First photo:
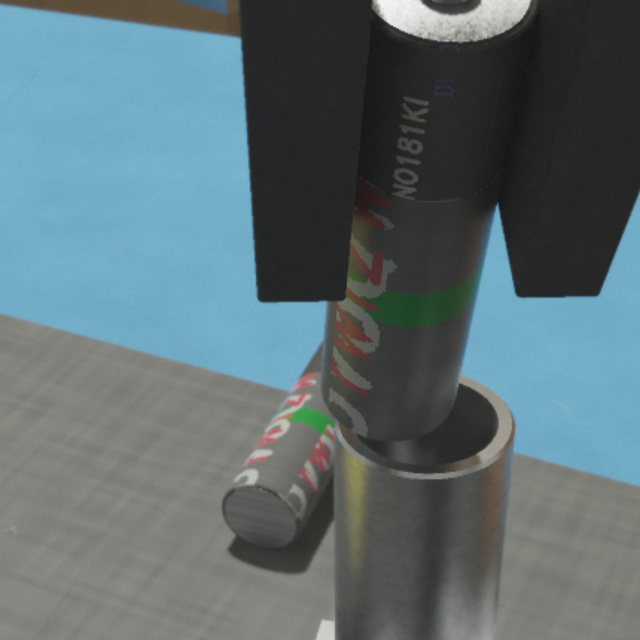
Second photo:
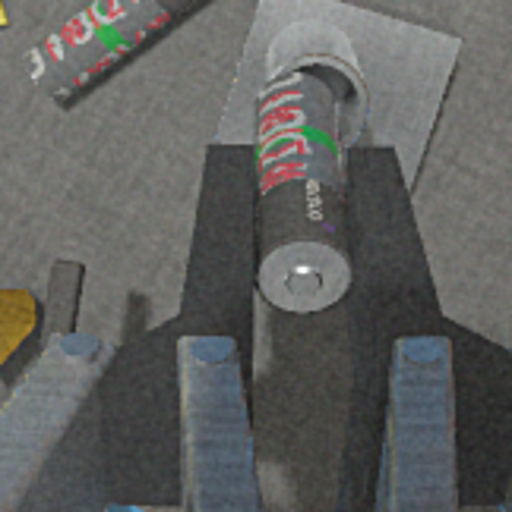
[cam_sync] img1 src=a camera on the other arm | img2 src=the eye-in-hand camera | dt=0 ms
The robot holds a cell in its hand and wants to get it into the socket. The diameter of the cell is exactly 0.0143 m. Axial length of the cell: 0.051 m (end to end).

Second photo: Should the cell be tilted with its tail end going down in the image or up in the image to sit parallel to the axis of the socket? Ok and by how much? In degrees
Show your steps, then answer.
Tip at (294, 106)
50 mm back along its center line: (303, 277)
If it were straight, that would be at (296, 180)
The difference has a component of 102.5 px down in the image
At about 6.73 px/mm, that's 102.5 / 6.73 = 15.2 mm
Its tail end leans asin(15.2 / 50) = 18° that way, so its tip points up in the image
Answer: up, 18°
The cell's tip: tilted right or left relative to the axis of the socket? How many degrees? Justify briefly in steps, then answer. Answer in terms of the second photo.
Tip at (294, 106)
50 mm back along its center line: (303, 277)
If it were straight, that would be at (296, 180)
The difference has a component of 8.6 px right
At about 7.22 px/mm, that's 8.6 / 7.22 = 1.2 mm
Its tail end leans asin(1.2 / 50) = 1° that way, so its tip points left
Answer: left, 1°
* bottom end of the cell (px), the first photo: (388, 387)
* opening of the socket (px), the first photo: (424, 419)
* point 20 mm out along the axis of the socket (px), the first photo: (432, 255)
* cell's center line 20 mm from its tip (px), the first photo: (406, 258)
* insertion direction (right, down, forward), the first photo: [-0.02, 0.79, 0.61]
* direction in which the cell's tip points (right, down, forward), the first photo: [-0.08, 0.57, 0.82]
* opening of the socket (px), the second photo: (316, 105)
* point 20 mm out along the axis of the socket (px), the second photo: (319, 130)
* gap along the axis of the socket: 3.9 mm
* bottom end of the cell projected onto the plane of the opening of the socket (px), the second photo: (294, 102)
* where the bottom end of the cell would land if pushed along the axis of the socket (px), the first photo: (387, 417)
